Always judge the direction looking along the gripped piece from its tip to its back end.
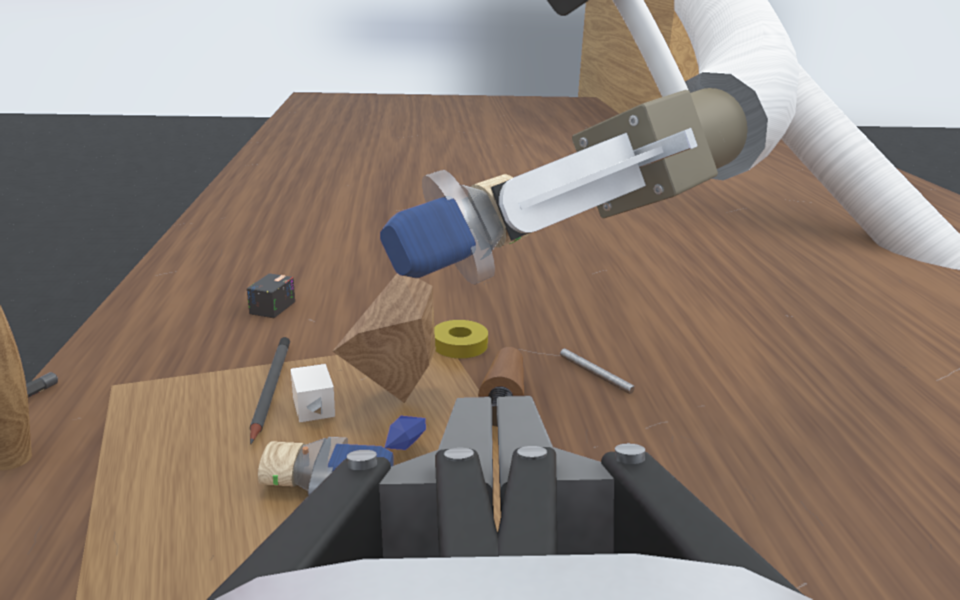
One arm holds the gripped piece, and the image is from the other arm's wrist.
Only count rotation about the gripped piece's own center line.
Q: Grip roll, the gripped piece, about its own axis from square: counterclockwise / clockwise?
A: Counterclockwise

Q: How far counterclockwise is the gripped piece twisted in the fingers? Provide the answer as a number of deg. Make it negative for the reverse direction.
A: 8.1
